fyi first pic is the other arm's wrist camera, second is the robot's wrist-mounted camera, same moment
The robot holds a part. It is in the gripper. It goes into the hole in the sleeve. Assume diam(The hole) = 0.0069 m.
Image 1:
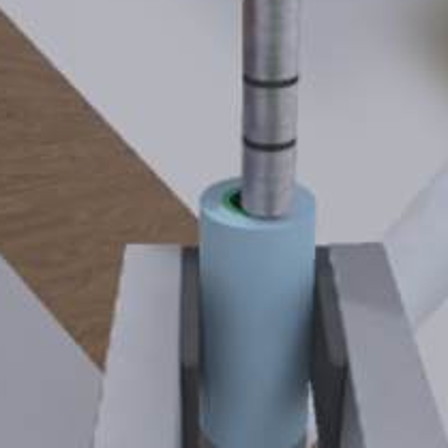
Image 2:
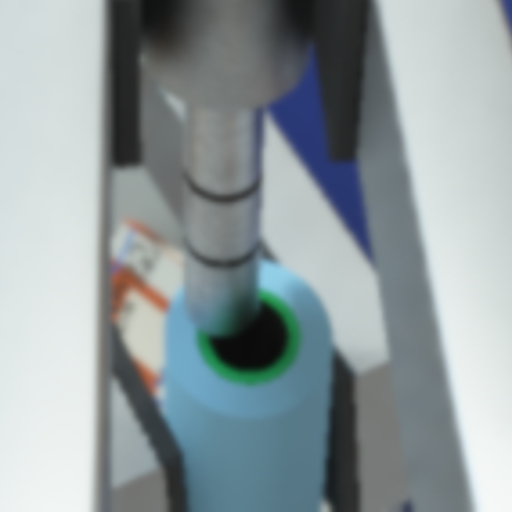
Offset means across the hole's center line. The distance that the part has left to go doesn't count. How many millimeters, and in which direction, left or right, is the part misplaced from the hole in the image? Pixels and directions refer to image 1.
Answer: 1.2 mm, right
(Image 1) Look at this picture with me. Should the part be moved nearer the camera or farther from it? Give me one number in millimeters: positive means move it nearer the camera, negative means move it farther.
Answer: -2.8 mm
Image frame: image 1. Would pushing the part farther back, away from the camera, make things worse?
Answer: No
